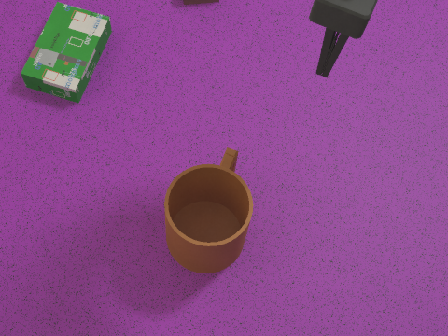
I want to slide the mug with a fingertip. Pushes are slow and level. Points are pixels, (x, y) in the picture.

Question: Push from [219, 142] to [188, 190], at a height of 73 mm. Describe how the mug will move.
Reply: It slides, and turns counterclockwise by about 30° (seen from above).
